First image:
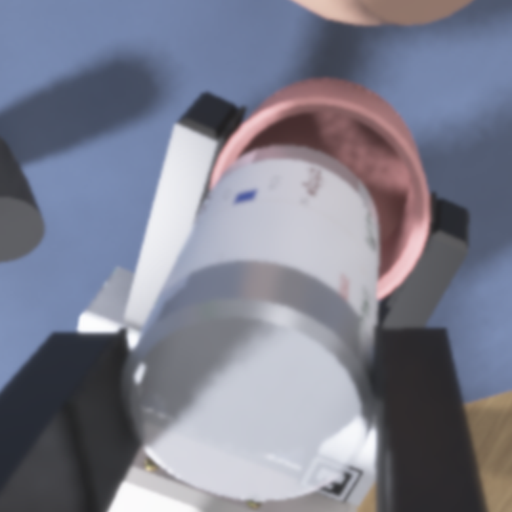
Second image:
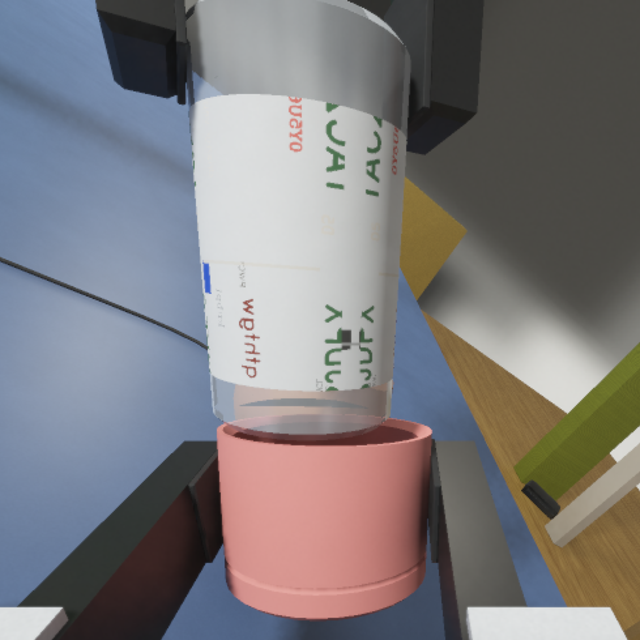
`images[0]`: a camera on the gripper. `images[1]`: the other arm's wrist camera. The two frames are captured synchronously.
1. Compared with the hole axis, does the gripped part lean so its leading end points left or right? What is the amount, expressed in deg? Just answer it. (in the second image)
0.6 degrees left
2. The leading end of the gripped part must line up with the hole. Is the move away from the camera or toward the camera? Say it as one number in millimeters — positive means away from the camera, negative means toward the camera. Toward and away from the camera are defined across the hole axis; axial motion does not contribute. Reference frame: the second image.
4
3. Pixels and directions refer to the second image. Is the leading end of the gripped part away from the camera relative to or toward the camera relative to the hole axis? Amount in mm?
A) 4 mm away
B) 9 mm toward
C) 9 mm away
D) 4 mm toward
D
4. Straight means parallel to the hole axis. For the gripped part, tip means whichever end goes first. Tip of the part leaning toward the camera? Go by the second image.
No
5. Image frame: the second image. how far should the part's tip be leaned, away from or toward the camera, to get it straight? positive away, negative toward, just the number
-8.0°
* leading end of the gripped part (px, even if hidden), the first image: (292, 228)
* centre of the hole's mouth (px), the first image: (319, 212)
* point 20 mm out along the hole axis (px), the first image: (314, 237)
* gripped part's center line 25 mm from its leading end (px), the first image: (280, 277)
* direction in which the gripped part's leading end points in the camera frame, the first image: [0.02, -0.57, 0.82]
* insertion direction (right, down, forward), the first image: [0.00, -0.45, 0.89]
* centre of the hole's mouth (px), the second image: (328, 427)
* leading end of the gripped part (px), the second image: (305, 416)
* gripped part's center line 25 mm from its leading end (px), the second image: (304, 308)
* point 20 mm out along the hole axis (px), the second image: (327, 346)
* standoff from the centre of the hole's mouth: 3 mm
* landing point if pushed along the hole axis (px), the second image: (305, 429)
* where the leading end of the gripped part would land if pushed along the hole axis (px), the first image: (293, 224)
